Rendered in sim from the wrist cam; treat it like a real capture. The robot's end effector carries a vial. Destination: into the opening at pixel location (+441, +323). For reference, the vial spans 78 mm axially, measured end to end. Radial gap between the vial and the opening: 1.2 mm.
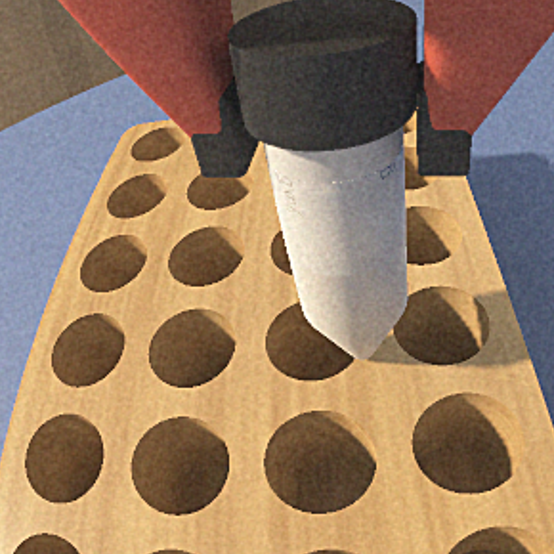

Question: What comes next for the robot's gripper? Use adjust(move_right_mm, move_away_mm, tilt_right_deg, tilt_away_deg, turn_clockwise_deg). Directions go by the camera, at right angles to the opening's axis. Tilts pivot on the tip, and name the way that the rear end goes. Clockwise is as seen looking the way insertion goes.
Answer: adjust(19.6, 8.7, 0, -3, 0)
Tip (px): (362, 350)
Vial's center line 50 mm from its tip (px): (338, 181)
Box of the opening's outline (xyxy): [392, 286, 489, 365]
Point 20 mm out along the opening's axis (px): (445, 273)
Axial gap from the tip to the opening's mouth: 2.2 mm
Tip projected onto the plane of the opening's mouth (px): (363, 354)
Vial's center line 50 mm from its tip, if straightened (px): (339, 190)
